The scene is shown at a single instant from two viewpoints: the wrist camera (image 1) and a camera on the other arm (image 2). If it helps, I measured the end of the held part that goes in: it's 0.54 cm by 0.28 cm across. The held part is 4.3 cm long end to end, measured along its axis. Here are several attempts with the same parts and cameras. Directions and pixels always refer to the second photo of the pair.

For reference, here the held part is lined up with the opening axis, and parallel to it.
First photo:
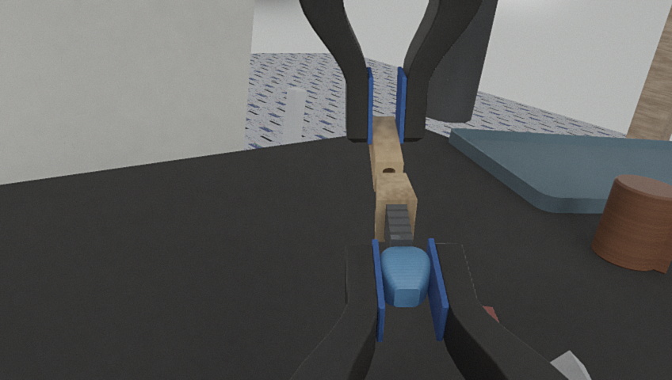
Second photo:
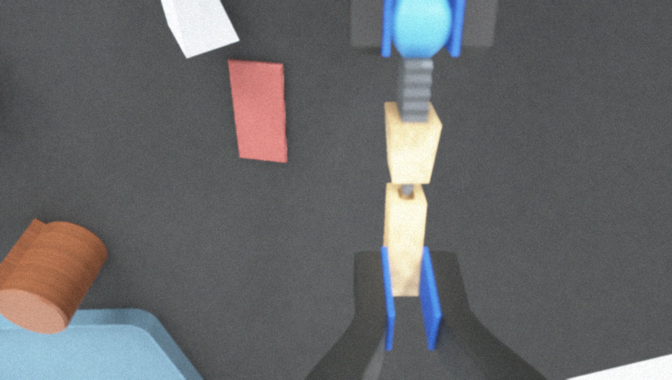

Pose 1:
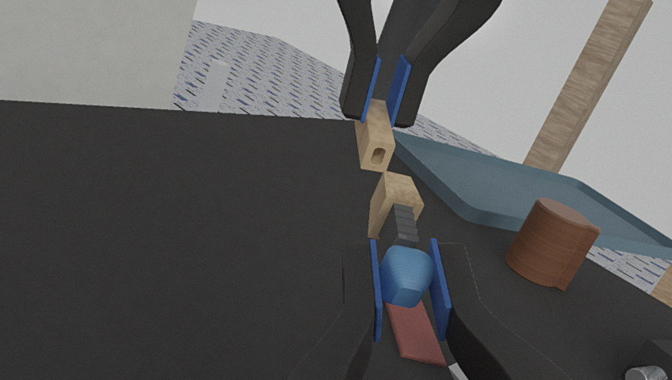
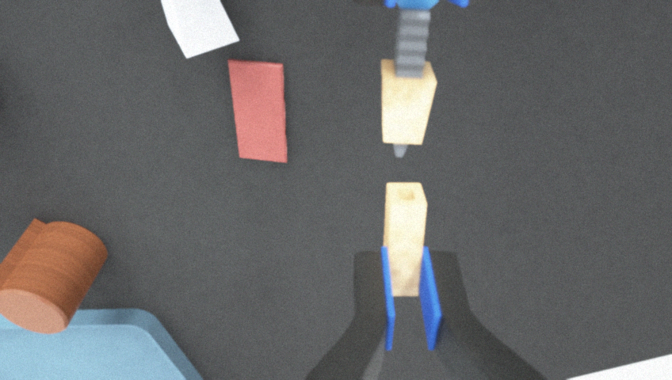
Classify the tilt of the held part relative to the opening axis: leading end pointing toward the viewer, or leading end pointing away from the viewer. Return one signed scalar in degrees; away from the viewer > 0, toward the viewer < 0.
1
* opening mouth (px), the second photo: x=406, y=193

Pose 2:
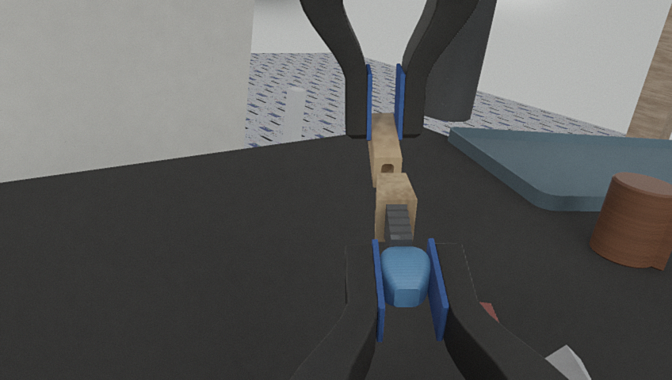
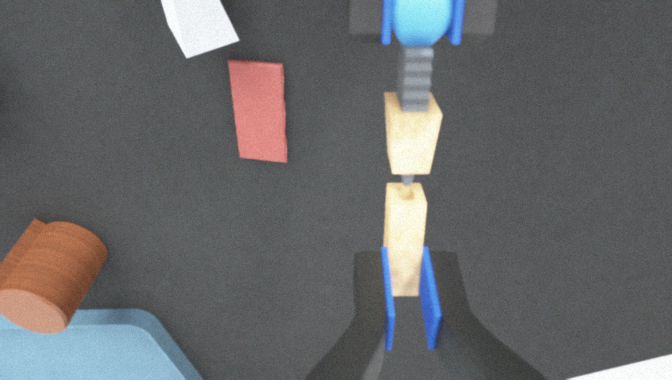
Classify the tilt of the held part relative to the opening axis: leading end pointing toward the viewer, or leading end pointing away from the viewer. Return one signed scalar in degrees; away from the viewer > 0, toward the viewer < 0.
0
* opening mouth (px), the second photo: x=406, y=193

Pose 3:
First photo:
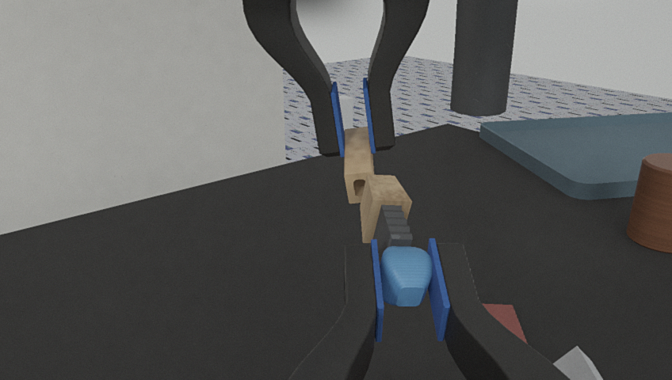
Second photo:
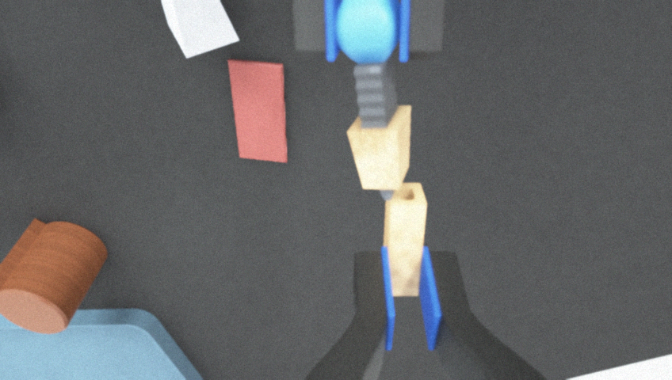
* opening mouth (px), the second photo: x=406, y=193

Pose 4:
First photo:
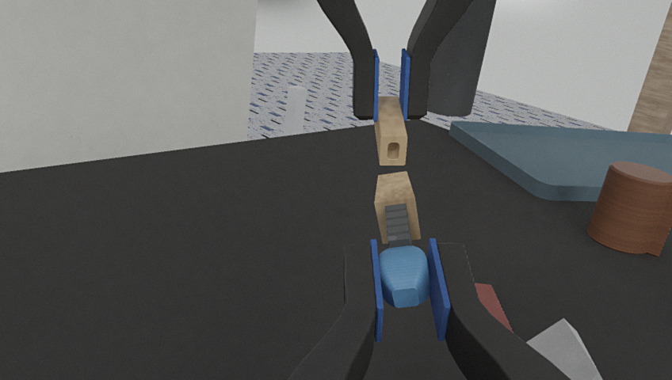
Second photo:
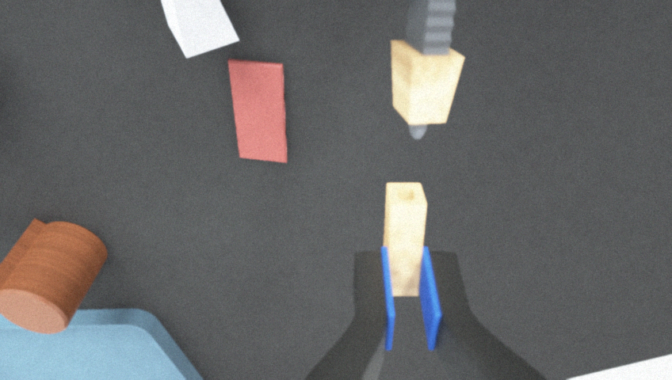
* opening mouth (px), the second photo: x=406, y=193

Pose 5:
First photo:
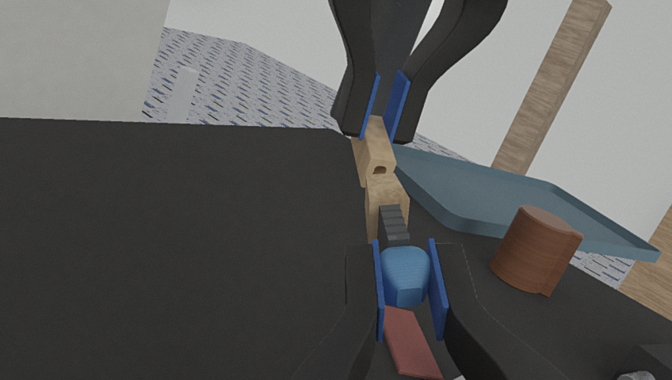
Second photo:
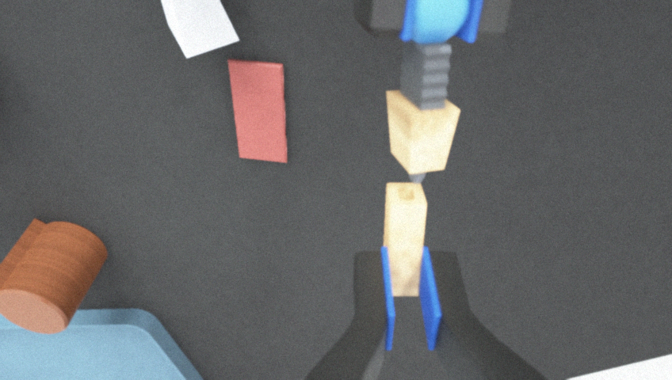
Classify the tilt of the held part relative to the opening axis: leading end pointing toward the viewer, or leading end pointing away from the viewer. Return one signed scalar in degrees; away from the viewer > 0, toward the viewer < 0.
1
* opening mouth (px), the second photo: x=406, y=193
